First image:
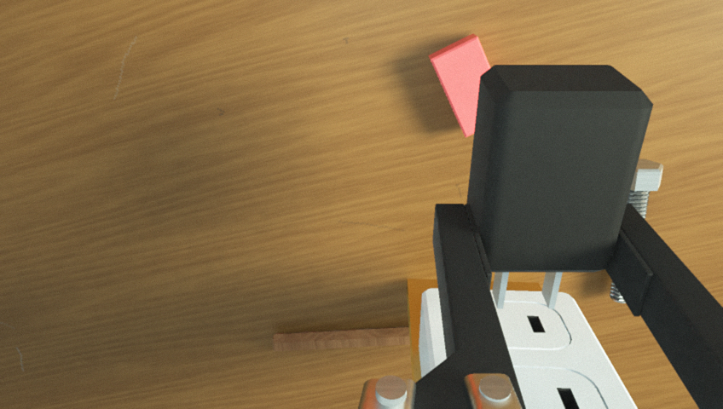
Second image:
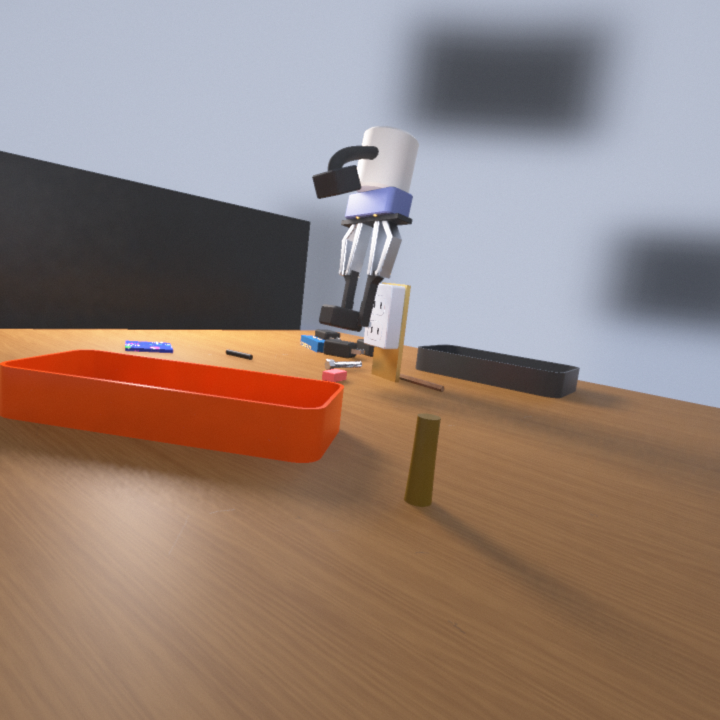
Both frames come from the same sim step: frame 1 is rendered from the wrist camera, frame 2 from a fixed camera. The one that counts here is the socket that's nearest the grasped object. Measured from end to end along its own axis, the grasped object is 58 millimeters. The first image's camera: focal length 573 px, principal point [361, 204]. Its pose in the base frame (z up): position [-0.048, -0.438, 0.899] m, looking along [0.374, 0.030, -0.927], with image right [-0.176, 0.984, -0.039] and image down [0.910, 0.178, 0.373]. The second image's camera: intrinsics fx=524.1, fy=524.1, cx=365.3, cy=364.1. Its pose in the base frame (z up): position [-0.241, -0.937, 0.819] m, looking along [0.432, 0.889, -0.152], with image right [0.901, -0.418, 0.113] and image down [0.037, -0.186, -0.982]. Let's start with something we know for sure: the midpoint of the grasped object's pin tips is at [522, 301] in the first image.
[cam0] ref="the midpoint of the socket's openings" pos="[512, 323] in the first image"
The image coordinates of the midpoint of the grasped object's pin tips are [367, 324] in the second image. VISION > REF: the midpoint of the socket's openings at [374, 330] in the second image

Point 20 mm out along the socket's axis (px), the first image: [520, 257]
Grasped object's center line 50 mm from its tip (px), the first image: [556, 114]
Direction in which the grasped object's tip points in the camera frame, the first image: [0.00, 0.86, 0.50]
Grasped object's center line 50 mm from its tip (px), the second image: [332, 315]
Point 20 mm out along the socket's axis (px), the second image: [360, 329]
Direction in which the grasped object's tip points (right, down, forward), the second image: [0.79, 0.15, 0.59]
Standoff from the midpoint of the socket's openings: 0.0107 m
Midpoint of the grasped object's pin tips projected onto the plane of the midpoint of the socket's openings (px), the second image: [375, 325]
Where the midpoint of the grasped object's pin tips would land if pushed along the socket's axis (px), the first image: [517, 337]
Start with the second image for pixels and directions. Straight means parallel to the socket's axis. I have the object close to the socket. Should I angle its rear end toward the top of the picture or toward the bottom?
Bottom
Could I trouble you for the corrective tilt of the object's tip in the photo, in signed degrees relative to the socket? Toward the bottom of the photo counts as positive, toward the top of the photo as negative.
-8.3°
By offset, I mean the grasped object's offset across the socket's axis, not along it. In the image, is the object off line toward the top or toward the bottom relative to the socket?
Toward the top
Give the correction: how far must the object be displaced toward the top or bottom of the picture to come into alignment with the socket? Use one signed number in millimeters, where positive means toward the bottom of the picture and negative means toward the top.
+6.4 mm
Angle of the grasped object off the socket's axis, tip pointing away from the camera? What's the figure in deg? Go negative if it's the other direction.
1.3
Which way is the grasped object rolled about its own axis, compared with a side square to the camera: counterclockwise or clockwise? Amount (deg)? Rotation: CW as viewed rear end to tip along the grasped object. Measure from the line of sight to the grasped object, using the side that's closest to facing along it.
Unclear from this view: somewhere between 21.0 degrees clockwise and 12.0 degrees counterclockwise. A closer look or another angle would help.
